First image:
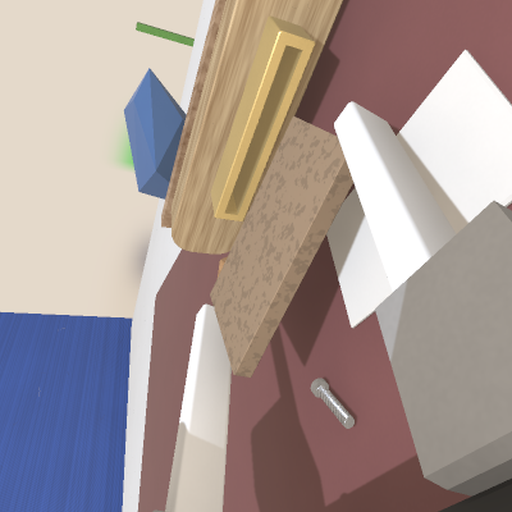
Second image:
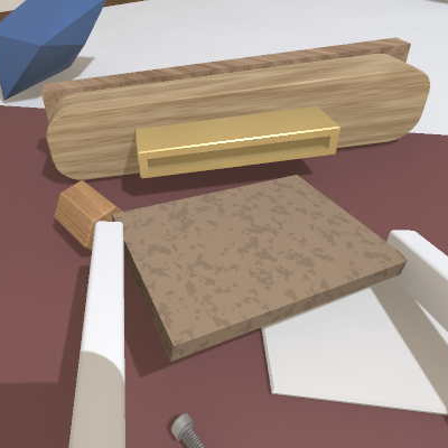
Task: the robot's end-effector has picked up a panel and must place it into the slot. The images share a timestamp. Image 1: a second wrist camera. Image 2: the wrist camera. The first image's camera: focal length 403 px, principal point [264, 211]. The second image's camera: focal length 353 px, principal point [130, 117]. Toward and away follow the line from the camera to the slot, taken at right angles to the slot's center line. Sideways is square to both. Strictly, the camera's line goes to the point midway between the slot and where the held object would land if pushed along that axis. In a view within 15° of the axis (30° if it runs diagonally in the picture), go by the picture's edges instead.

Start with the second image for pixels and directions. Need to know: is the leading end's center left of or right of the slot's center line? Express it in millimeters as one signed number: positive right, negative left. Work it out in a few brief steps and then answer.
Leading end at [212, 198], slot at [238, 153]
Gap along the axis ≈ 20.6 mm
Pushed straight in, it lands at [198, 159]
Its miss has a component of 39.0 px left
Scale that way ≈ 2.83 px/mm
Offset = 39.0 / 2.83 = 13.8 mm
Final answer: -13.8
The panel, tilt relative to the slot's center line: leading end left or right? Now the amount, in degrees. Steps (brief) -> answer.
Leading end at [212, 198]
30 mm back along its center line: [280, 276]
If it were straight, that would be at [243, 286]
The difference has a component of 37.7 px right
At about 4.32 px/mm, that's 37.7 / 4.32 = 8.7 mm
Its tail end leans asin(8.7 / 30) = 17° that way, so its leading end points left
Final answer: 17° left
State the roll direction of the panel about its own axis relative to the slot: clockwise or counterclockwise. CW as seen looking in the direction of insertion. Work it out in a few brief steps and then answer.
Across its leading end, its midline runs from [111, 220] to [294, 180]
Matched to the slot, that would run from [113, 235] to [297, 166]
So it's rolled about 10° clockwise
Final answer: Clockwise
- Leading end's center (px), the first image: [255, 212]
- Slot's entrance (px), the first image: [258, 141]
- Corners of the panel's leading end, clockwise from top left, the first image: [293, 115], [306, 122], [223, 297], [209, 294]
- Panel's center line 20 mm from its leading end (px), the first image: [274, 239]
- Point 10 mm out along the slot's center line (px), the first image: [264, 157]
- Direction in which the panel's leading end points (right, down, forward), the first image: [-0.28, -0.37, 0.88]
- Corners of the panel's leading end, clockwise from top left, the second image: [111, 213], [296, 174], [292, 186], [111, 227]
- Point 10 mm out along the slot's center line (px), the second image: [247, 171]
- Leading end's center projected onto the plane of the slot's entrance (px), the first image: [245, 176]
